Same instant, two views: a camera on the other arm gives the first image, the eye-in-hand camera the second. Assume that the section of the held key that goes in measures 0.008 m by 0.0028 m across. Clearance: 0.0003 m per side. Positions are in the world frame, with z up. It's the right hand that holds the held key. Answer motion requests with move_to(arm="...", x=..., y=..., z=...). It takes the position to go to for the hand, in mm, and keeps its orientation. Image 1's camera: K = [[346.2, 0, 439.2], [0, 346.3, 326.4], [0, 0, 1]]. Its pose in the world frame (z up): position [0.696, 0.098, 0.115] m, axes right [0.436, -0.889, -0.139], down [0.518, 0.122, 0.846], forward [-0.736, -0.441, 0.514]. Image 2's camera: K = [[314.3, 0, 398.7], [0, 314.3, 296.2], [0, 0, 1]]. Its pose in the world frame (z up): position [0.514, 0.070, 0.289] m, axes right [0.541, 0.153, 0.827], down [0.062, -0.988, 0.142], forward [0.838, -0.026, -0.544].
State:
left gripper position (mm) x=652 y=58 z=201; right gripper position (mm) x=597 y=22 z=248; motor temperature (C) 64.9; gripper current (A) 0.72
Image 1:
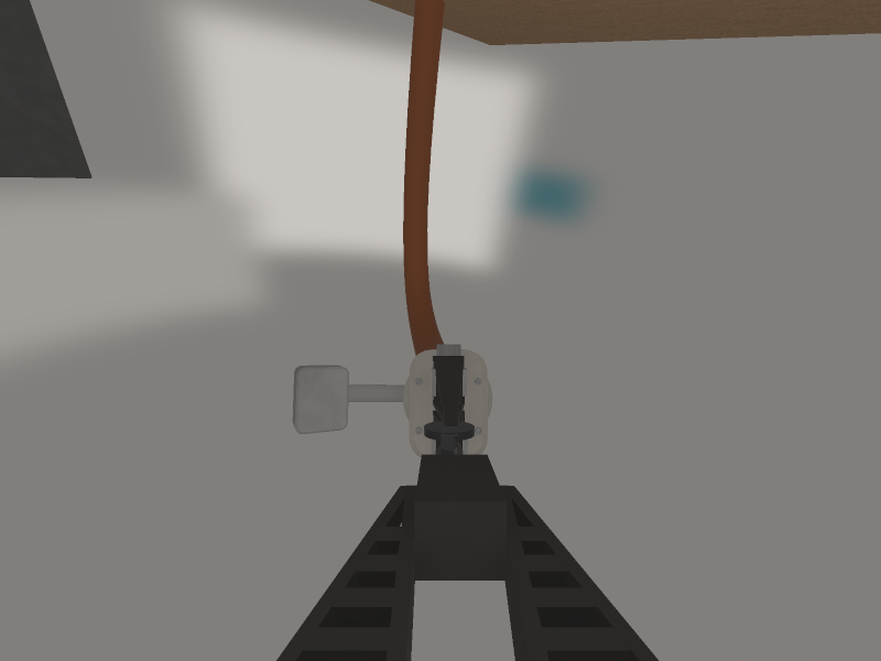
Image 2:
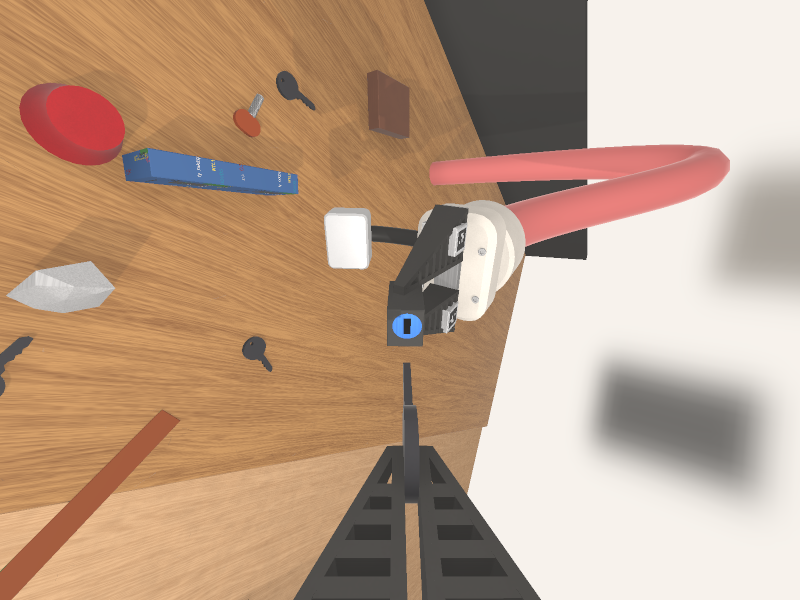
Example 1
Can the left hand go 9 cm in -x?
move_to(arm="left", x=562, y=58, z=201)
